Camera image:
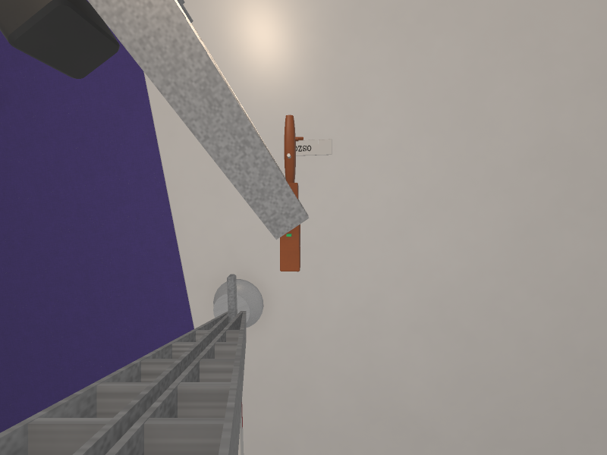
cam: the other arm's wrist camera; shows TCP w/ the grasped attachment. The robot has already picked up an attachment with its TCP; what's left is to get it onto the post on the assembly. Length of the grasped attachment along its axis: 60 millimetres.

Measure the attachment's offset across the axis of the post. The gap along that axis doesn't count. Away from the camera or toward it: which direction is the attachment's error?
Toward the camera.
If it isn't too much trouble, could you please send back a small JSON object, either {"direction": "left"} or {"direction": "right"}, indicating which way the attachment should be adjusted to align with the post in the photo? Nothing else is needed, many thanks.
{"direction": "left"}
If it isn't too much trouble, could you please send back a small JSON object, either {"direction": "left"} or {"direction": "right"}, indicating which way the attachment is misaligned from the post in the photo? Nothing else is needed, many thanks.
{"direction": "right"}
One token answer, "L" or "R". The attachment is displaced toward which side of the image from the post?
R
